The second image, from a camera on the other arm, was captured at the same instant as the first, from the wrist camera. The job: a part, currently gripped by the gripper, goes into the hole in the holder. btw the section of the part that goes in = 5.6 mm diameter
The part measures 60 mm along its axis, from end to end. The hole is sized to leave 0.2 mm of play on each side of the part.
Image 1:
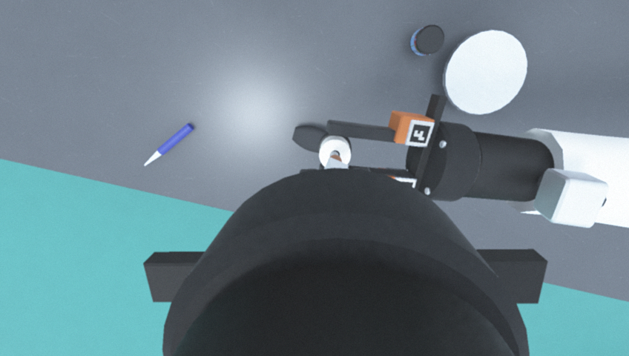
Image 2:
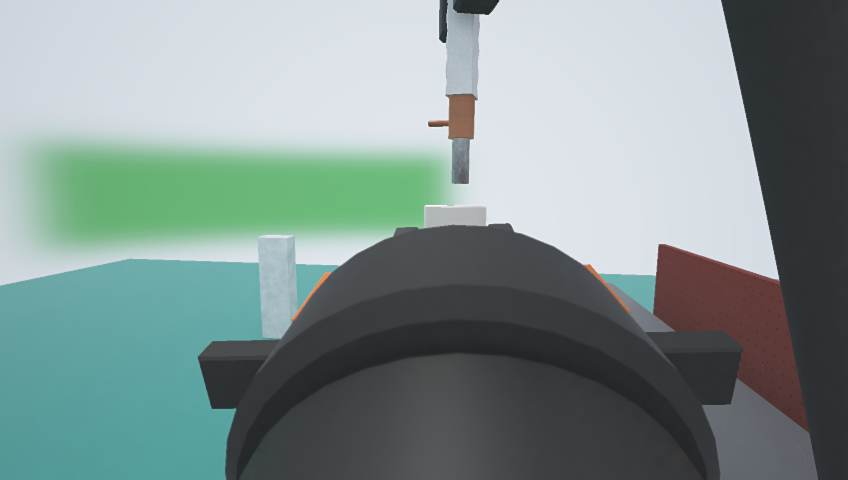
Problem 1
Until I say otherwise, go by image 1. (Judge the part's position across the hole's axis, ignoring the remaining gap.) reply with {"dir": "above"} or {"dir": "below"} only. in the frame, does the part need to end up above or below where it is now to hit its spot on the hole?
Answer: {"dir": "below"}

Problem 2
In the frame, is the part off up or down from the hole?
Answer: up
